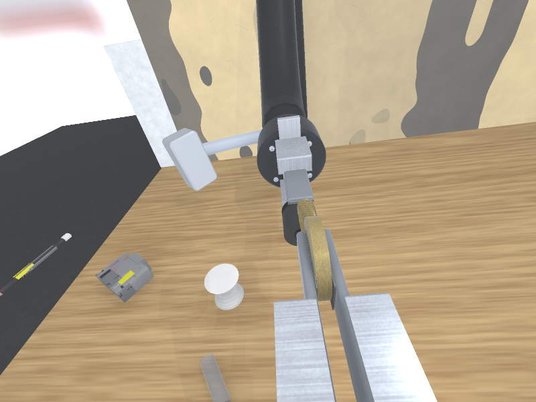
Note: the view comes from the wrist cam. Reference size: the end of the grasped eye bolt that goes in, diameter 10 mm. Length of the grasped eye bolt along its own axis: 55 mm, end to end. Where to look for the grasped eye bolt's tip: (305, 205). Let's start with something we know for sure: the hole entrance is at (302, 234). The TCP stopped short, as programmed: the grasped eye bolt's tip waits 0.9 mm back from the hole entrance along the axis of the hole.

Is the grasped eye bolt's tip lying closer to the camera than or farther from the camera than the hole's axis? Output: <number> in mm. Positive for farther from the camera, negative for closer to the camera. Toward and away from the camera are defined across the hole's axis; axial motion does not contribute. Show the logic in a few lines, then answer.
Tip at (305, 205), hole at (302, 234)
Gap along the axis ≈ 0.9 mm
Pushed straight in, it lands at (305, 204)
Its miss has a component of 29.1 px closer to the camera
Scale that way ≈ 1.17 px/mm
Offset = 29.1 / 1.17 = 24.9 mm
Final answer: -24.9

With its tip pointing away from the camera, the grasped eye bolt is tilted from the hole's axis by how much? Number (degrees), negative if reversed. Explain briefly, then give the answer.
If it were straight, the grasped eye bolt would be seen about 41° from end-on
It's seen about 41° from end-on
Its back end leans 41 - 41 = 0°
Final answer: 0

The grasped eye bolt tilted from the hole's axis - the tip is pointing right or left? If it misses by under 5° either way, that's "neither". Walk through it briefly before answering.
Tip at (305, 205)
50 mm back along its center line: (322, 283)
If it were straight, that would be at (322, 283)
The difference has a component of 0.2 px left
At about 2.48 px/mm, that's 0.2 / 2.48 = 0.1 mm
Its back end leans asin(0.1 / 50) = 0° that way
Final answer: neither

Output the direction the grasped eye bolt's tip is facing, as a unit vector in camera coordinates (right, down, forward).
[-0.01, -0.63, 0.78]

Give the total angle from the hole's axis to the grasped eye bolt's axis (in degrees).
0°
